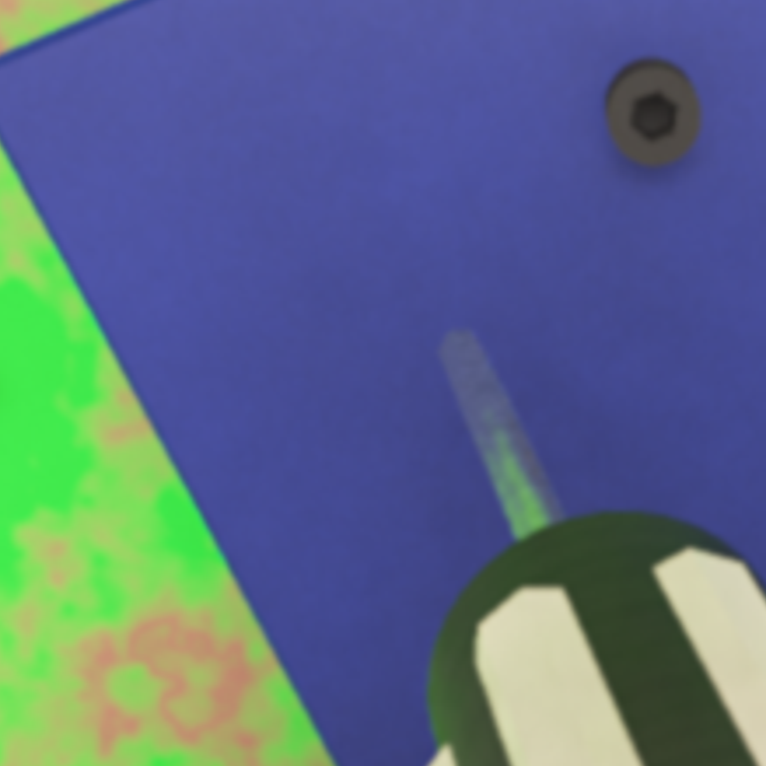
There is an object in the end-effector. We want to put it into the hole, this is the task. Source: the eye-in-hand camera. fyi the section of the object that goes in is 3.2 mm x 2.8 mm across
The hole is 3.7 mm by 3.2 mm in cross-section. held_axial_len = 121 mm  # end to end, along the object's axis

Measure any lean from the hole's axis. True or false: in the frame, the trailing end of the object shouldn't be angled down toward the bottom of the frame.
True
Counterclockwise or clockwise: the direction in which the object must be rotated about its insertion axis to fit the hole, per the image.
counterclockwise
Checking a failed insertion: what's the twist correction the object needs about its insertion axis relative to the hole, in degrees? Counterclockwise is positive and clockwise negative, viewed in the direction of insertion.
20°
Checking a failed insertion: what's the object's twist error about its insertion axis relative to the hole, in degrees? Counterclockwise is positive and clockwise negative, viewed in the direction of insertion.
-20°
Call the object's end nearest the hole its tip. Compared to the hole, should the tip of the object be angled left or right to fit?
Right.
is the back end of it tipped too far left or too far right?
right
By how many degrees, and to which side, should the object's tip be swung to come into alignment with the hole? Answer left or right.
9 degrees, right
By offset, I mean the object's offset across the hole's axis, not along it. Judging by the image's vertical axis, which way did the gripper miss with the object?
Down
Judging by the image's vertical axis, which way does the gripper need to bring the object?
Up
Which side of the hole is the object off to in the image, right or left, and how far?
Left, 15.0 mm
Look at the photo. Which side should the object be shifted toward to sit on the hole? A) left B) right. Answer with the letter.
B
